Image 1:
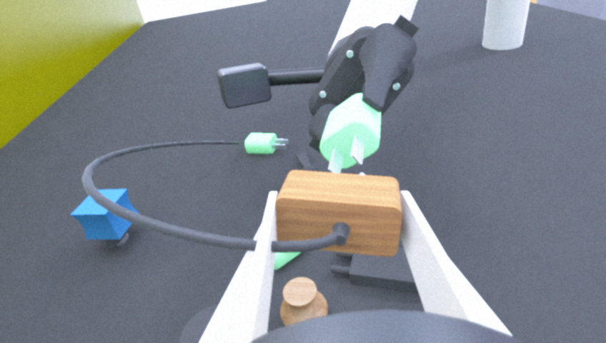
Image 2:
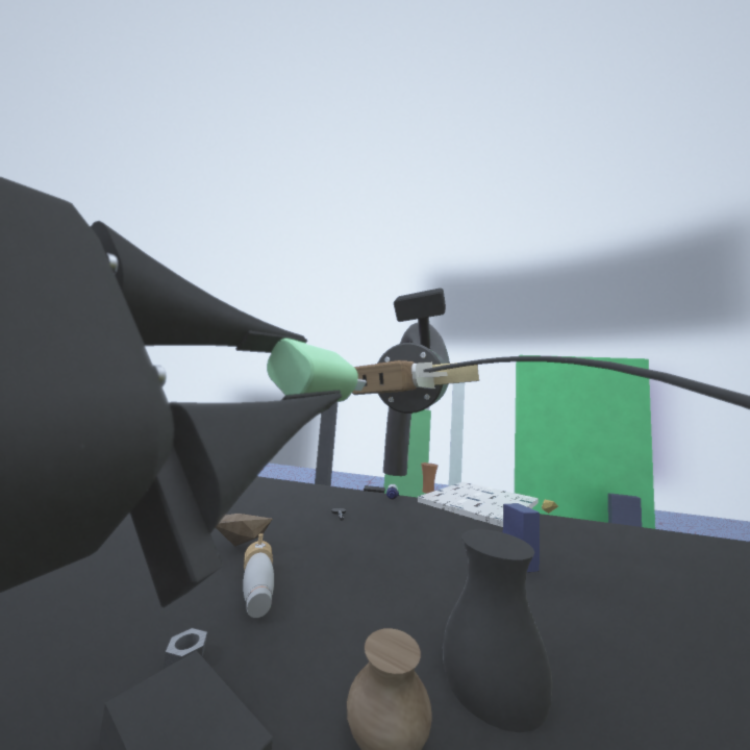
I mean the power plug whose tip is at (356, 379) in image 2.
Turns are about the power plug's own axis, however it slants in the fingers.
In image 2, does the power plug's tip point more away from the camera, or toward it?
Away

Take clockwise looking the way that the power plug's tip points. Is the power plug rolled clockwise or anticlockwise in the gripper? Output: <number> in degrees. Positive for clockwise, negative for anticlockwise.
-18

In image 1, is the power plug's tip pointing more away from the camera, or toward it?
Toward
